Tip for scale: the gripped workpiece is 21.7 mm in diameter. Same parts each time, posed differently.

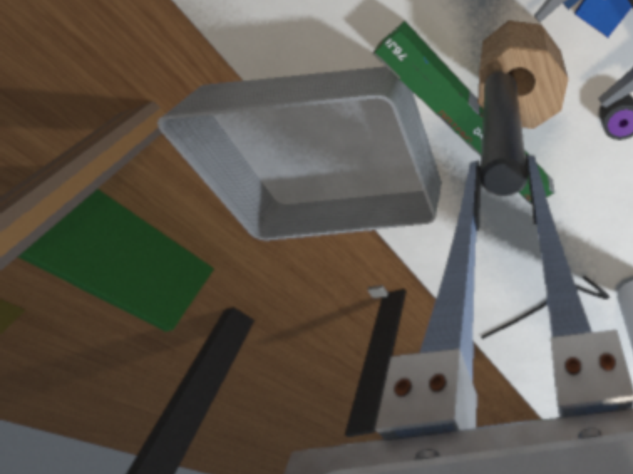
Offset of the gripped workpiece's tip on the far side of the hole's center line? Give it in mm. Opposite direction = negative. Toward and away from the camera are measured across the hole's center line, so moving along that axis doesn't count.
-0.7
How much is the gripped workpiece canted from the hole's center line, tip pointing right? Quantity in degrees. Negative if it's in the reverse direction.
-2
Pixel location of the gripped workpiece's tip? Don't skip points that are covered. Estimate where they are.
(500, 86)
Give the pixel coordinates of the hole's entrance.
(519, 82)
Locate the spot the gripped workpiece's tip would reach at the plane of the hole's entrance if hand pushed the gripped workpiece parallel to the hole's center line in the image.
(500, 81)

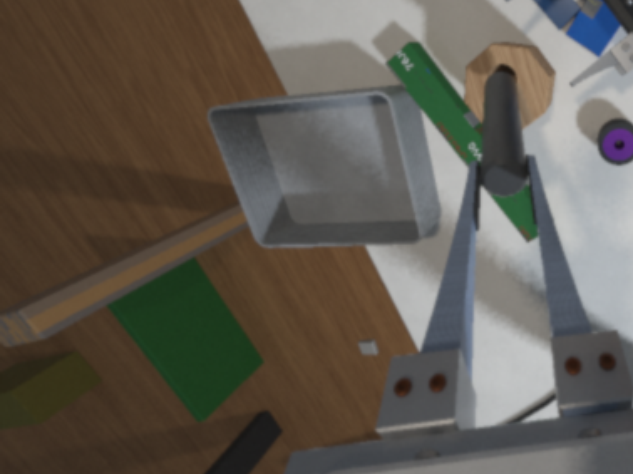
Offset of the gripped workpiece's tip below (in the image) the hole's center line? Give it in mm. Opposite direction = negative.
2.2
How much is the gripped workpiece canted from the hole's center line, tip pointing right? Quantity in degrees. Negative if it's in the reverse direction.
-13
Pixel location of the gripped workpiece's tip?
(500, 86)
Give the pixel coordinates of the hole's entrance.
(502, 79)
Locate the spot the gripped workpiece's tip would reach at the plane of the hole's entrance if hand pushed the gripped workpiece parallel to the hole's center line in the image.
(507, 82)

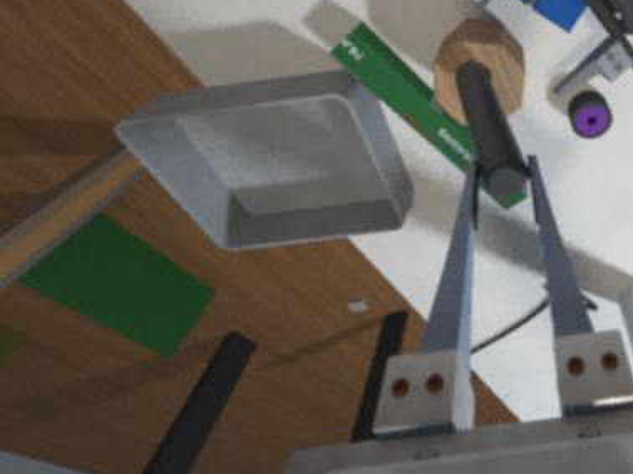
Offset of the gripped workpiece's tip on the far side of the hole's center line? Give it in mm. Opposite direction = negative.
-3.9
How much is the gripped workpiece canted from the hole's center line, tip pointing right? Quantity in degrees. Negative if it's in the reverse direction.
-13
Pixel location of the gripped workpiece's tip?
(470, 76)
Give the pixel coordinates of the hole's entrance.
(475, 77)
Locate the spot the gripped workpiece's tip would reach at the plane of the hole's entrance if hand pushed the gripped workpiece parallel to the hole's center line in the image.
(471, 71)

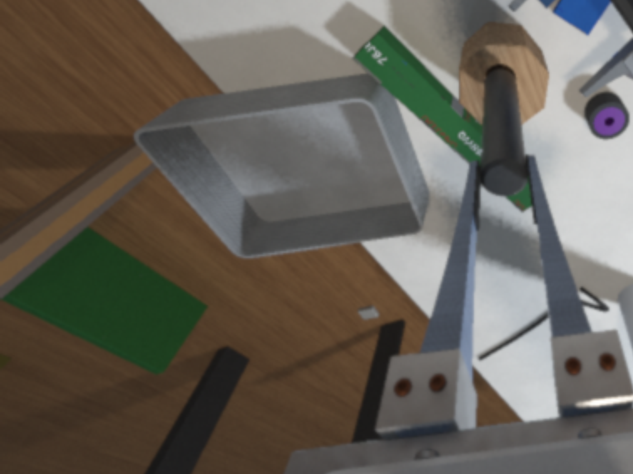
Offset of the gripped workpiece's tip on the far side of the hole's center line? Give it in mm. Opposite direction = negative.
0.0
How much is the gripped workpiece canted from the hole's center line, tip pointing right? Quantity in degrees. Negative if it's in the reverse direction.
0
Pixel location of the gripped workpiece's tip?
(500, 84)
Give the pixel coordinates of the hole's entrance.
(500, 79)
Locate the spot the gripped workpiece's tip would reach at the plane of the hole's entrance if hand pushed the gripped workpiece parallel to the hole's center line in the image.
(500, 79)
